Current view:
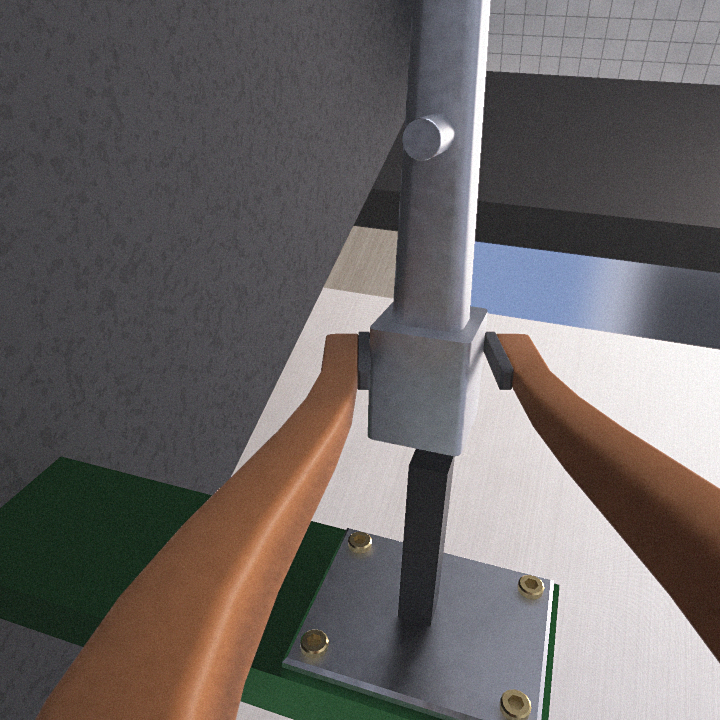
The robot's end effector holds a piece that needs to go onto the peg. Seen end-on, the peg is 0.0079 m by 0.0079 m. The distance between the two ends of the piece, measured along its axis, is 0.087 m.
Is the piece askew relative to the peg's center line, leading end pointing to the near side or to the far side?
near side
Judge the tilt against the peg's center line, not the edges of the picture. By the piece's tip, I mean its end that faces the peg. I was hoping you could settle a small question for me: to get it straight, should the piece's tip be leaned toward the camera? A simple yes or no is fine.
No
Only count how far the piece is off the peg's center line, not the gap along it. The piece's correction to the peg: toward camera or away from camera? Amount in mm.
Toward camera, 1.6 mm.
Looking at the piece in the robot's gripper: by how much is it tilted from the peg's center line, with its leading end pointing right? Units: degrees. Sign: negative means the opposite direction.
1
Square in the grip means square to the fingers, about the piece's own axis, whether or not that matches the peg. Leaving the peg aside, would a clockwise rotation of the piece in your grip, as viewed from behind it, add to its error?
Yes
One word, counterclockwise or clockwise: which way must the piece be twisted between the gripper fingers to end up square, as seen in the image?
counterclockwise
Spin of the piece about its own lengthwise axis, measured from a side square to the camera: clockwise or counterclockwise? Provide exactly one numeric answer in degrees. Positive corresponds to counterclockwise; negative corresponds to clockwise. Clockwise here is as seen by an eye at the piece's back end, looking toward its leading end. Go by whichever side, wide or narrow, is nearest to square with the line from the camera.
-13
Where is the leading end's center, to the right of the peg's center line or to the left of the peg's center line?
left
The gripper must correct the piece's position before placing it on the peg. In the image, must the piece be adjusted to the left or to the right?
To the right
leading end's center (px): [424, 425]
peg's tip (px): [432, 457]
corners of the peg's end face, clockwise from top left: [418, 442], [455, 450], [447, 474], [408, 465]
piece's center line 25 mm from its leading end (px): [431, 307]
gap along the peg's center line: 6.7 mm
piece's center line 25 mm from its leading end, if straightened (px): [433, 312]
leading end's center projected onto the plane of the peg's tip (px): [421, 451]
